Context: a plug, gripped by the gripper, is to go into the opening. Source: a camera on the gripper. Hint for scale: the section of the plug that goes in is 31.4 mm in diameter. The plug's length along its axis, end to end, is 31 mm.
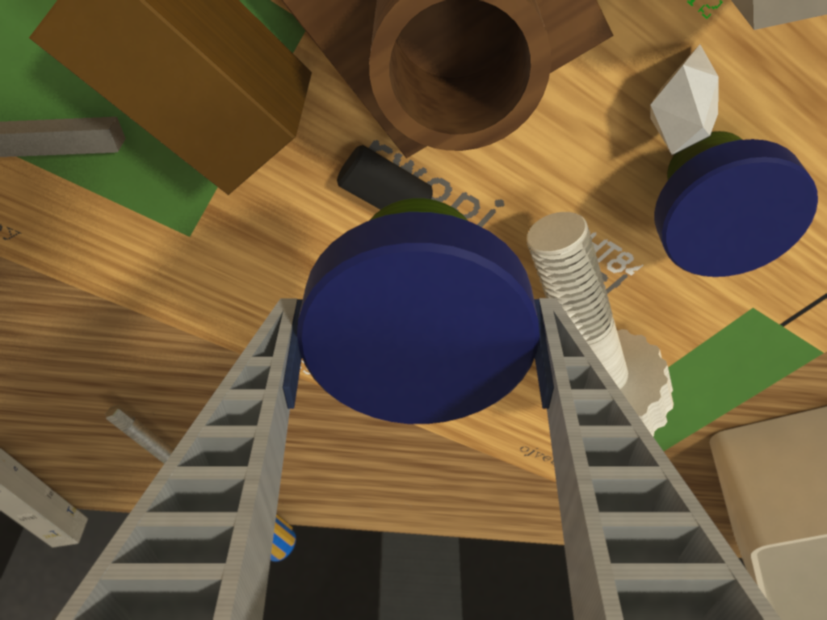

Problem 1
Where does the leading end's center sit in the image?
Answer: [418, 250]

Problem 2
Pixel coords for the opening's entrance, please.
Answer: [459, 71]

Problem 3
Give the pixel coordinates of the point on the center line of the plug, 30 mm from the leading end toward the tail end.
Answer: [418, 342]

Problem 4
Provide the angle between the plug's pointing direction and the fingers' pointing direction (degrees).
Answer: 7°

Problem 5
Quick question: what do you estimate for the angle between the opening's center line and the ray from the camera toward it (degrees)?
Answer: 25°

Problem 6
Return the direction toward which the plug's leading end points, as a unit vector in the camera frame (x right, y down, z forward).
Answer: [0.00, -0.63, 0.77]

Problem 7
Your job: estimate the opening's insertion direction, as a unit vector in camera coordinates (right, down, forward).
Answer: [0.00, -0.70, 0.72]

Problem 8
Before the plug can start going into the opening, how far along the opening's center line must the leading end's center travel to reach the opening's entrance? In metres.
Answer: 0.0319 m

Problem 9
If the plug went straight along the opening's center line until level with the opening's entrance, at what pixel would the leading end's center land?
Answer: [418, 169]

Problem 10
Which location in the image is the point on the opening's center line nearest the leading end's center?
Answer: [466, 146]

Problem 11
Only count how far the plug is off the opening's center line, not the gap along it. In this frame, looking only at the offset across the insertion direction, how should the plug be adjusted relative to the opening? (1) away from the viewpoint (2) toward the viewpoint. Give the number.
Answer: 2

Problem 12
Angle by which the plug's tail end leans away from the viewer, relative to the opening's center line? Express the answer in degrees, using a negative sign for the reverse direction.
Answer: -5

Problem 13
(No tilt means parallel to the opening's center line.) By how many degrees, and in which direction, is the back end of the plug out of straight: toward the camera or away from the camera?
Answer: 5°, toward the camera

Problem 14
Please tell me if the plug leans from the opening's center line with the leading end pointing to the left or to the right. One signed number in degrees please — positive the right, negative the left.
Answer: 0
